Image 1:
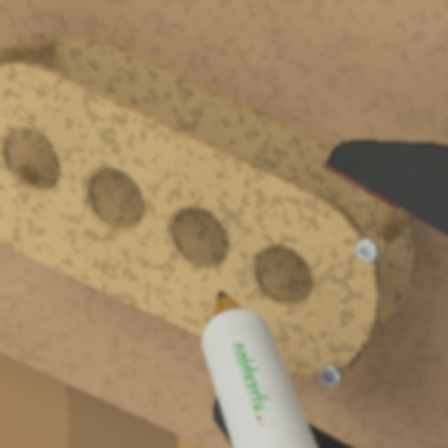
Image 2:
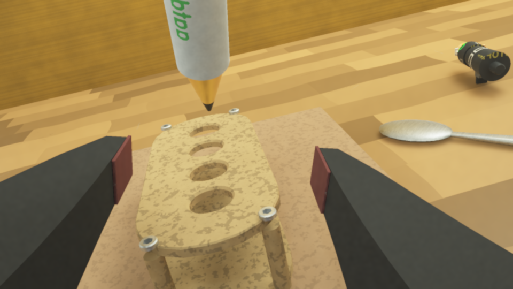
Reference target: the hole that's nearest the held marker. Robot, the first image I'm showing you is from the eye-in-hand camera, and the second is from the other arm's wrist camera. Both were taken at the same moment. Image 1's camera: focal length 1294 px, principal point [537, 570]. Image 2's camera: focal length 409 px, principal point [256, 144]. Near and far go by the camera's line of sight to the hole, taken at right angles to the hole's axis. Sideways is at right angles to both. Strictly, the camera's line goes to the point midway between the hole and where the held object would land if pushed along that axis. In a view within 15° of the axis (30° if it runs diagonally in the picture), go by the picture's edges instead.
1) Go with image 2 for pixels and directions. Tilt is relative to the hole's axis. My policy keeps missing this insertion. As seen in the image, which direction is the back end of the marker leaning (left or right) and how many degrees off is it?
Right, 3.5 degrees
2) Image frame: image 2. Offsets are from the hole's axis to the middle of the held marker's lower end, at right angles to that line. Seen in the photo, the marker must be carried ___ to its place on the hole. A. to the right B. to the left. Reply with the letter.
B
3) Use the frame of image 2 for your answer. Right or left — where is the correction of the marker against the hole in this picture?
Left
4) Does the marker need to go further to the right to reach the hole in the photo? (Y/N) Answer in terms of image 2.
N
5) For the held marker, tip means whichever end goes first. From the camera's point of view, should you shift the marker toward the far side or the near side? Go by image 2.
The near side
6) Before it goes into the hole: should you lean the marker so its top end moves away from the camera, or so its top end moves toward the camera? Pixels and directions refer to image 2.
away
